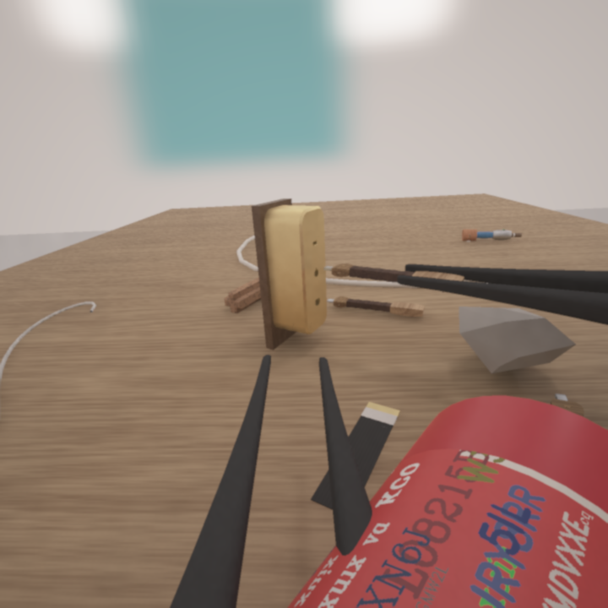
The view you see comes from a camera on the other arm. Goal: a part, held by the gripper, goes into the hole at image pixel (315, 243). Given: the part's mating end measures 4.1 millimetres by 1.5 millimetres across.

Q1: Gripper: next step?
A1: Shift the part 12.4 mm up in the image and 3.1 mm closer to the camera. Then guide it straight in.
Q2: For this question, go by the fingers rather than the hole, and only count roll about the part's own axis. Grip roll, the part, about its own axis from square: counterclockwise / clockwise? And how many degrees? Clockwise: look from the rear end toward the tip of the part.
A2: Unclear from this view: somewhere between 50 deg clockwise and 9 deg counterclockwise. A closer look or another angle would help.
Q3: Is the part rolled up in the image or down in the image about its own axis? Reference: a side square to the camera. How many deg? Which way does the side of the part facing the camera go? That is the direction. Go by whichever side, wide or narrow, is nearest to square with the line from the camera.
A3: Hard to tell from this view: somewhere between 28 deg up and 32 deg down. A closer look or another angle would help.
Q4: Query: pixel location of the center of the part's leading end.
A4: (325, 268)
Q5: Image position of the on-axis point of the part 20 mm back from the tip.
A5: (360, 272)
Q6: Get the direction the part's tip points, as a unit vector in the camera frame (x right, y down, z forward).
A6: [-0.86, -0.15, 0.49]
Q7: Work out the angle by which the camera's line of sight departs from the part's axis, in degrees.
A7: 63
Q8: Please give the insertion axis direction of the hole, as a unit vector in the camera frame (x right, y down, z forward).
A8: [-0.86, -0.15, 0.49]
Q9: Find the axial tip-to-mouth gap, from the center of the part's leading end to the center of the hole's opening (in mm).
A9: 5.9
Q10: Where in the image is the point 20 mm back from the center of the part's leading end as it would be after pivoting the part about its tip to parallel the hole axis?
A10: (360, 272)
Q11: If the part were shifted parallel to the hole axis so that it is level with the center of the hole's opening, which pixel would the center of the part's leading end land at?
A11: (315, 266)
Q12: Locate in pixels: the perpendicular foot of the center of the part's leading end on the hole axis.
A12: (325, 243)
